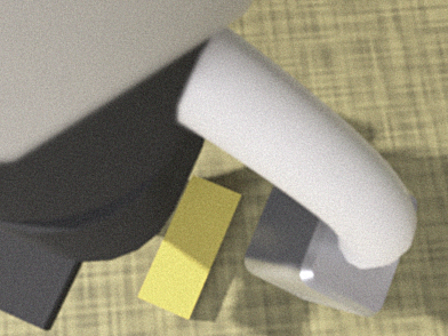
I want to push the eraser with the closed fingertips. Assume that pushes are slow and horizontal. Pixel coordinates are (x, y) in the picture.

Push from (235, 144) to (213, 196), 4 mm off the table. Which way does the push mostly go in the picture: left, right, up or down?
down

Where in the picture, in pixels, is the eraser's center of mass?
(190, 247)

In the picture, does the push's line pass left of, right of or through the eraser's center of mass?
Through it

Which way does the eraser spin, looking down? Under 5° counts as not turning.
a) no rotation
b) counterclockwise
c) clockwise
a
